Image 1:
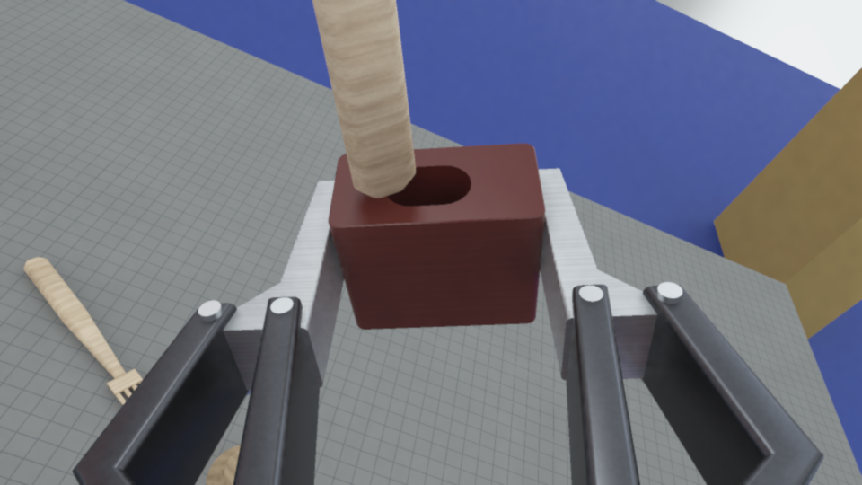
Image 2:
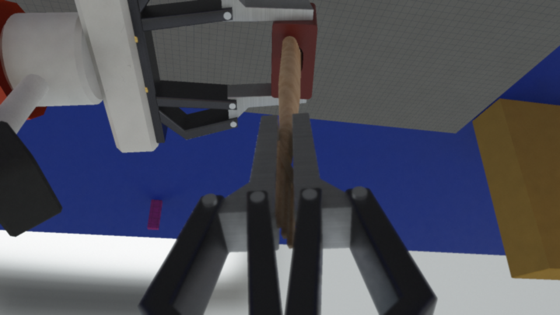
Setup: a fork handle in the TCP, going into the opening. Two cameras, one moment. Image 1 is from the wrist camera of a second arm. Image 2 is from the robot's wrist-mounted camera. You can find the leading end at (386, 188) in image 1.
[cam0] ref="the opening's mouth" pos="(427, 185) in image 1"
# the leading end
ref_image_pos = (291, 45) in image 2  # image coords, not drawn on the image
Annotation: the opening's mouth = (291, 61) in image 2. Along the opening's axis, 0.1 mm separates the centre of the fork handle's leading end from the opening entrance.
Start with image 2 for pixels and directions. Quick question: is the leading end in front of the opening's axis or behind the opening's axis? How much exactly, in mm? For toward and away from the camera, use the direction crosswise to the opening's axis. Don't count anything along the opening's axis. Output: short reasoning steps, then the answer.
Image 2: leading end at (291, 45), opening at (291, 61)
Image 1: leading end at (386, 188), opening at (427, 185)
Let g be the gap along the axis, d the offset away from image 2's camera, and s the offset to the right in image 2
s ≈ -0.5 mm
In image 2 it looks -9.2 mm out along the axis: 0.42 g + 0.91 d = -9.2
In image 1 it looks 0.3 mm out along the axis: 0.75 g - 0.05 d + 0.66 s = 0.3
Solving: g = 0.2 mm, d = -10.2 mm
Answer: 10.2 mm in front
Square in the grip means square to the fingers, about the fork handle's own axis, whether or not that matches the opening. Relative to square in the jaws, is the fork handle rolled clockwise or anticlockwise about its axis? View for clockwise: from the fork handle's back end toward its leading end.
anticlockwise
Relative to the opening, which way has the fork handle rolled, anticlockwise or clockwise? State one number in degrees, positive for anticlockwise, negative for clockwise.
23
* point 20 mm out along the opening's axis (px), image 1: (420, 118)
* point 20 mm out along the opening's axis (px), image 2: (291, 75)
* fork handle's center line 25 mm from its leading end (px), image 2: (290, 63)
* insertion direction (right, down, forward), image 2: [0.05, -0.62, 0.78]
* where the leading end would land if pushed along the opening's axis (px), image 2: (291, 45)
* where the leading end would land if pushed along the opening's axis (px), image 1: (386, 188)
